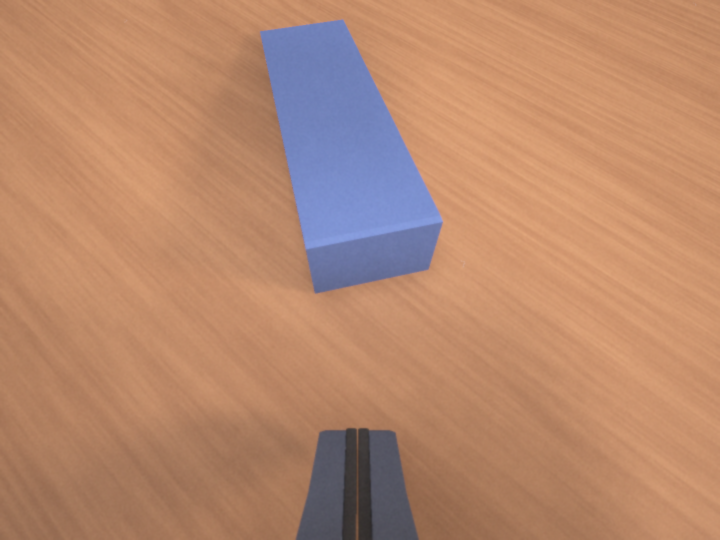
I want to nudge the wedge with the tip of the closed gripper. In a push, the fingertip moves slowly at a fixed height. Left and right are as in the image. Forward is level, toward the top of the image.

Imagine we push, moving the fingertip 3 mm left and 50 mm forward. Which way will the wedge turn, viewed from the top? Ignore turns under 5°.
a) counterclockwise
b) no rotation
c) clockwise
b

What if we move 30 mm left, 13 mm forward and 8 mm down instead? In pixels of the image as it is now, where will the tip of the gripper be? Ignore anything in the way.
(235, 390)
